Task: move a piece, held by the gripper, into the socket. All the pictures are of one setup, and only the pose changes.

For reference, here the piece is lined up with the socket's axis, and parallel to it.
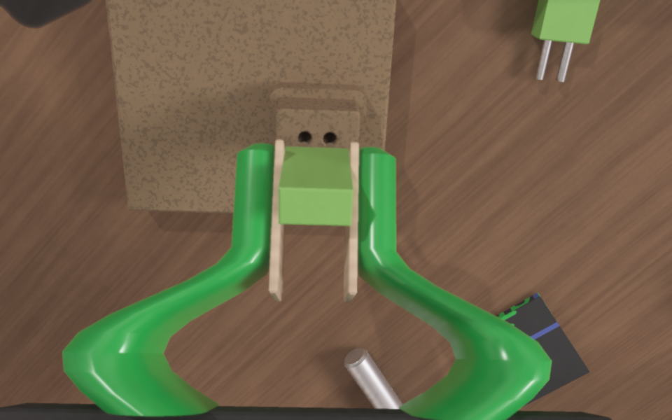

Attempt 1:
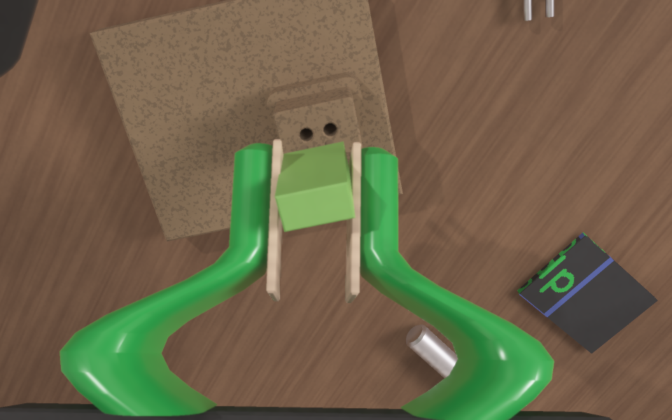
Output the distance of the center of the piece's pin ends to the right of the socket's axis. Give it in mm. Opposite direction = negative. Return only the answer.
0
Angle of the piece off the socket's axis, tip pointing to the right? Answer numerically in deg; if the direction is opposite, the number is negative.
0
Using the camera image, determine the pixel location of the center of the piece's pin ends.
(317,147)
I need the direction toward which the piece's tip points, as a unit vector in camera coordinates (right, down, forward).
[-0.03, -0.41, 0.91]
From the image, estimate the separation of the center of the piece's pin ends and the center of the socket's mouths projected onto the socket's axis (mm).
9

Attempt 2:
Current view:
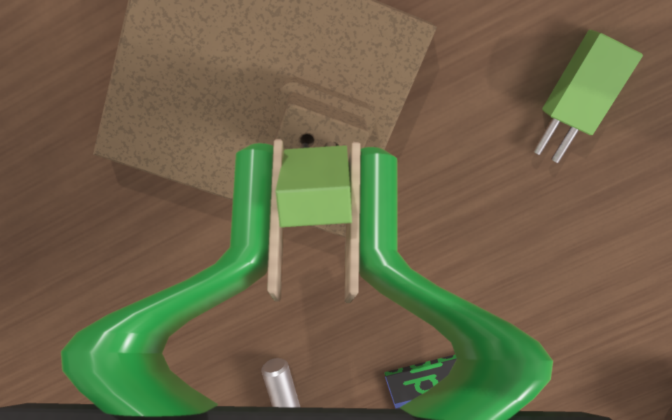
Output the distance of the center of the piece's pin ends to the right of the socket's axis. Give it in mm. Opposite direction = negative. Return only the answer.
0
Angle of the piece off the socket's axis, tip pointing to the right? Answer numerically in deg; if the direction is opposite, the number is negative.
1
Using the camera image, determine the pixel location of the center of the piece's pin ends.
(318,147)
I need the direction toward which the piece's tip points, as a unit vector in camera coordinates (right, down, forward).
[-0.01, -0.41, 0.91]
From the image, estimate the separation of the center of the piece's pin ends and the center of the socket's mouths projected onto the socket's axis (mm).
1

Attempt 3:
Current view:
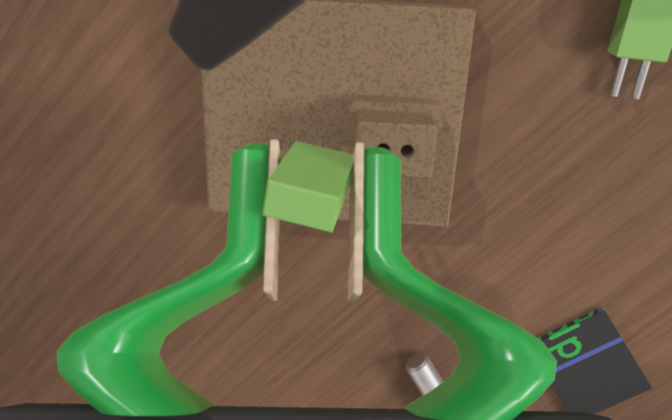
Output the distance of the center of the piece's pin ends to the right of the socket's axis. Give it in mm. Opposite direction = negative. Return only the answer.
-13
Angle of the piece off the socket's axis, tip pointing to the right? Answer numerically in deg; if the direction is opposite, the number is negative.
6
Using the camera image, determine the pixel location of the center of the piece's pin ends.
(331,147)
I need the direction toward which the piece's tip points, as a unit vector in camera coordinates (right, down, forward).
[0.15, -0.41, 0.90]
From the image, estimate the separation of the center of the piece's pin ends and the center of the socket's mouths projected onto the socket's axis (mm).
10
